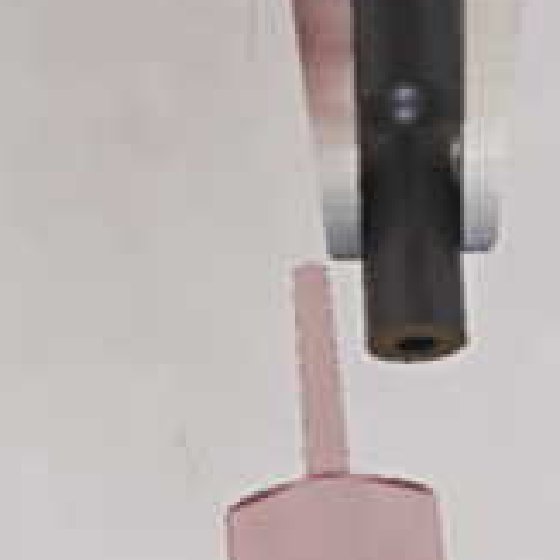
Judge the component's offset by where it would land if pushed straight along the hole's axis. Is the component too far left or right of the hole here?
left

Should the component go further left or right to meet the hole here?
right

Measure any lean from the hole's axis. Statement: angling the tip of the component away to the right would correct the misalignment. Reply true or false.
true

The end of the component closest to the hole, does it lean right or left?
It leans left.

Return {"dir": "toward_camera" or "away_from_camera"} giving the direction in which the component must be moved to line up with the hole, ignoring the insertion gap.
{"dir": "away_from_camera"}

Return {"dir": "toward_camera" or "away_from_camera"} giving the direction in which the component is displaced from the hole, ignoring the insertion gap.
{"dir": "toward_camera"}
